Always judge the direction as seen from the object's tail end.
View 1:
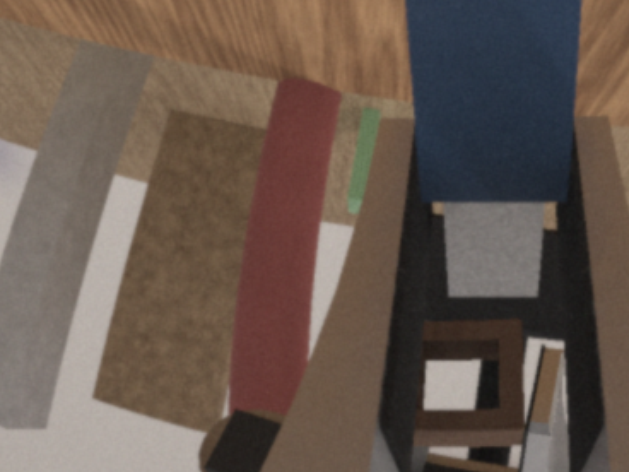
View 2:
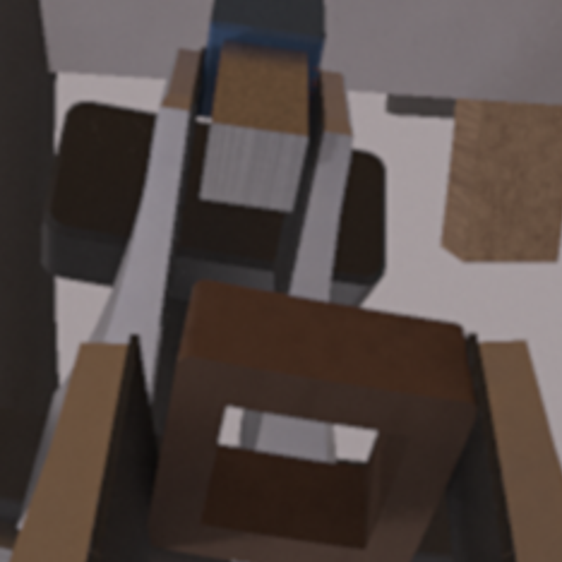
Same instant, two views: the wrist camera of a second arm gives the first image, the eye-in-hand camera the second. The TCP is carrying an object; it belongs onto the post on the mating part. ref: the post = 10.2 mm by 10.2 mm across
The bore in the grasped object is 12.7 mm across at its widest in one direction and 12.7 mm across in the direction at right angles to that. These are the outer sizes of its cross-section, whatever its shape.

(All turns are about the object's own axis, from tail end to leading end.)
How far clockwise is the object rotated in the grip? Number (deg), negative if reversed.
12
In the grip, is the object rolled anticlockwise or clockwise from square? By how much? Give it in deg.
Clockwise, 12 degrees
